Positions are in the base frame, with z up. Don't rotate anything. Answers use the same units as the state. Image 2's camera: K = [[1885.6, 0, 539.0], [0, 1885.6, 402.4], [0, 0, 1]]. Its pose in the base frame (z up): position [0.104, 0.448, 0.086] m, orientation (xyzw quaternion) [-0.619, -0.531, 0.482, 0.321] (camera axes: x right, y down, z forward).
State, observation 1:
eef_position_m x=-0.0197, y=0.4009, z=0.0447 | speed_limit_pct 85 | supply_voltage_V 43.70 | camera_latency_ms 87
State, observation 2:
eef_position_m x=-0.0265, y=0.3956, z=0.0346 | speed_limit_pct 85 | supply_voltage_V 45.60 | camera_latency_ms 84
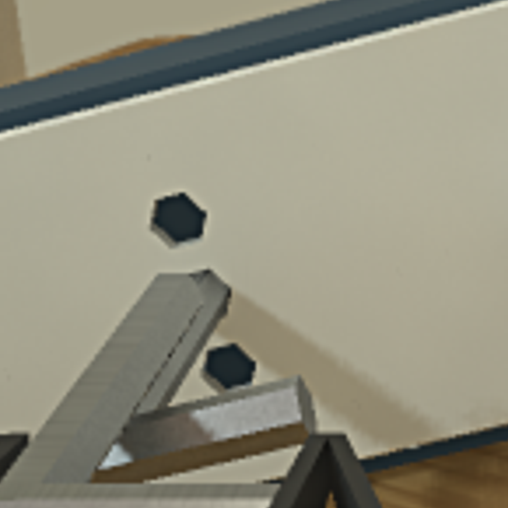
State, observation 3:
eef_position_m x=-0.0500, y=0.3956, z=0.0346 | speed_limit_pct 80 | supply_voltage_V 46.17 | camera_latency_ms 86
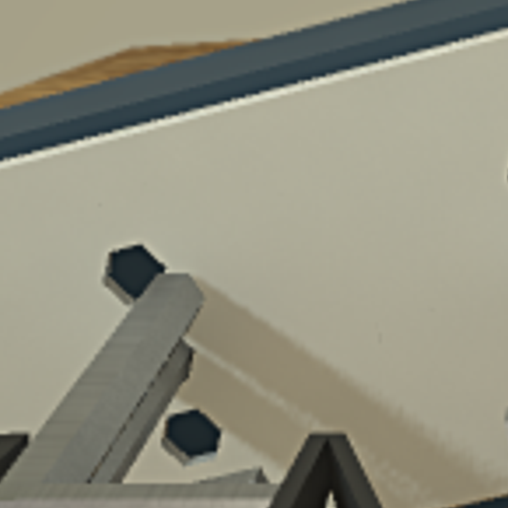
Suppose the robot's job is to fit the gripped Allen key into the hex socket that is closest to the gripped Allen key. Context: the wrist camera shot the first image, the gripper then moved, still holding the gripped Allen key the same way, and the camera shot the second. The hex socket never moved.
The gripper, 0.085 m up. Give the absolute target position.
x=-0.0500, y=0.3956, z=0.1196
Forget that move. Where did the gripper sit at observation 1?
x=-0.0197, y=0.4009, z=0.0447
